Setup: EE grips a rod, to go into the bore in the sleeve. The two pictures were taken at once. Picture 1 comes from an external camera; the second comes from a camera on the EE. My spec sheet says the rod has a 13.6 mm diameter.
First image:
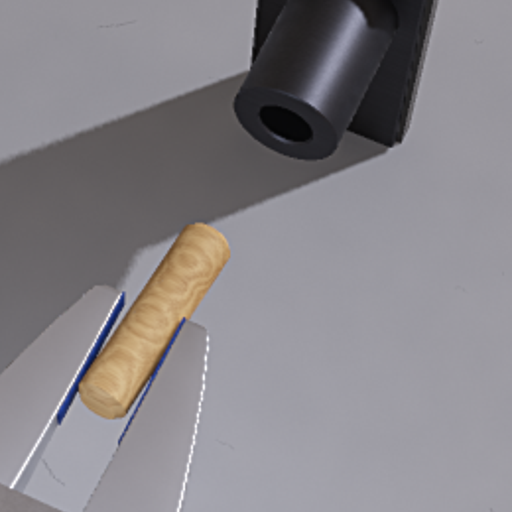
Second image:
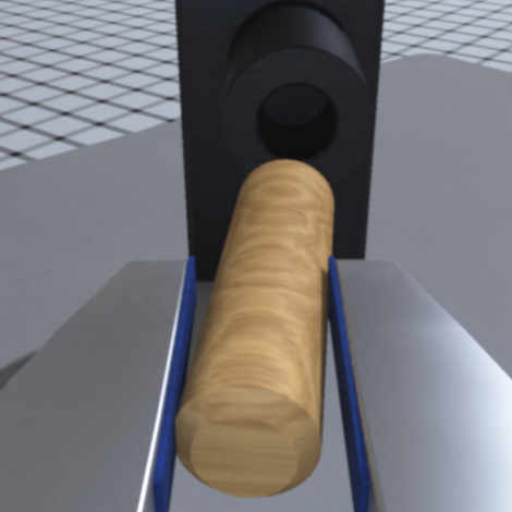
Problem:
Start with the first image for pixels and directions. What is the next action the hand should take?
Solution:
Swing the rod's tail end 5 degrees right, pivoting on its tip. Shift the rod 3 mm right and 2 mm to the far side. Then push it straight in.
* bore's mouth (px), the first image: [284, 125]
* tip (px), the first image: [211, 236]
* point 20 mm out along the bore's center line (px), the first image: [252, 187]
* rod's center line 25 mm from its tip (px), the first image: [159, 314]
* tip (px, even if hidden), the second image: [286, 198]
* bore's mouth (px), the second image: [296, 124]
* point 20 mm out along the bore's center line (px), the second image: [301, 166]
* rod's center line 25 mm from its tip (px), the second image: [271, 289]
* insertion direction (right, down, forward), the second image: [0.00, -0.53, 0.85]
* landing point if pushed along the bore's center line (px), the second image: [281, 111]
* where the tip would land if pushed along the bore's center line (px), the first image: [274, 115]
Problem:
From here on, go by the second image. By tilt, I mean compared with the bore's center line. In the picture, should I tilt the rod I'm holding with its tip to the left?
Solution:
Yes
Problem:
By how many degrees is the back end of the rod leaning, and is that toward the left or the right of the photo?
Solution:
6°, toward the left.
